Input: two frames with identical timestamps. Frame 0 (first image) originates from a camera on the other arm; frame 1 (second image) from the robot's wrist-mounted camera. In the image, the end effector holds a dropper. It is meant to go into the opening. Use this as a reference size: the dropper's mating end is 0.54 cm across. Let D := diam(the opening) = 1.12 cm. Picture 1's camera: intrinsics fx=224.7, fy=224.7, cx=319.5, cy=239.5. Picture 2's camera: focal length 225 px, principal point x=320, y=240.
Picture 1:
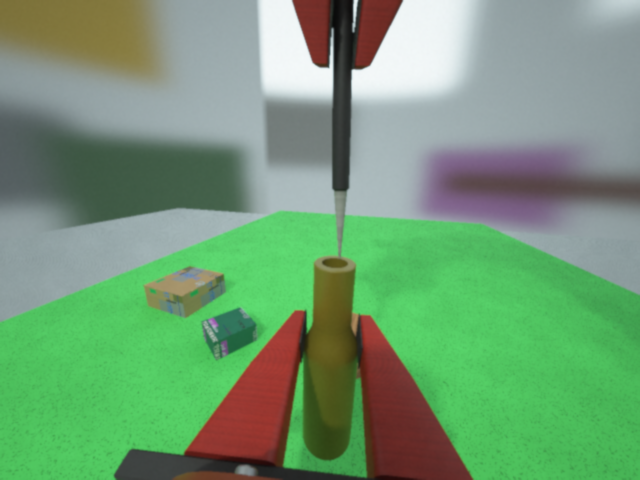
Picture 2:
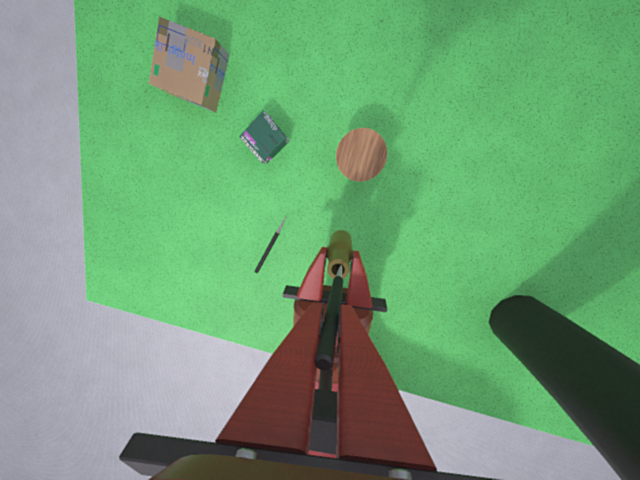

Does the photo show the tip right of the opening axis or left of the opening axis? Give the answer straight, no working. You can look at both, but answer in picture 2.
Right

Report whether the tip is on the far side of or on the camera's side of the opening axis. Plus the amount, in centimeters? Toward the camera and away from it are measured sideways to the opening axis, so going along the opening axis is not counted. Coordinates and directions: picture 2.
Camera's side, 0.41 cm

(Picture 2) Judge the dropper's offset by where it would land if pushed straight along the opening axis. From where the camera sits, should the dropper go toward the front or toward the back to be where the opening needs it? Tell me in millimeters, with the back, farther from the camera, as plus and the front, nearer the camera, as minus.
+4.1 mm

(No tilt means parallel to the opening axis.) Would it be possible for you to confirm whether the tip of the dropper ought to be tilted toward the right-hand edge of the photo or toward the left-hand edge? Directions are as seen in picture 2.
It ought to be tilted toward the left-hand edge.

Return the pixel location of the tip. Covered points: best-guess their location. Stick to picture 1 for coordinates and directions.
x=339, y=257

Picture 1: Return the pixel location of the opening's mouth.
x=334, y=262

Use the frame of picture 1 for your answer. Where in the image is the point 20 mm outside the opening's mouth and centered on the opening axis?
x=337, y=216

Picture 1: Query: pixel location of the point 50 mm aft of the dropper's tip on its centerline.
x=341, y=133

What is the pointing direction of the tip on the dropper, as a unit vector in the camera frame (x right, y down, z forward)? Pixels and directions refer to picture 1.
[0.01, 0.96, 0.29]

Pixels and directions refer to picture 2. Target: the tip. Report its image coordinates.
x=341, y=265

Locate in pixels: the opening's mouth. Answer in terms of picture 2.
x=338, y=269

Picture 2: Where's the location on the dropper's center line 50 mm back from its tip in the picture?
x=335, y=294

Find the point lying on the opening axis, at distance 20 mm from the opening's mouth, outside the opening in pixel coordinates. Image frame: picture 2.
x=337, y=279

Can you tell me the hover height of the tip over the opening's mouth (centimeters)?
0.11 cm

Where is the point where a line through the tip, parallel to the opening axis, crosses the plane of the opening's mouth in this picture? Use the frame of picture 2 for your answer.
x=341, y=265

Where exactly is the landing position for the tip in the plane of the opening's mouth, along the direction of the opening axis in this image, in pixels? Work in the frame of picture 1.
x=339, y=259
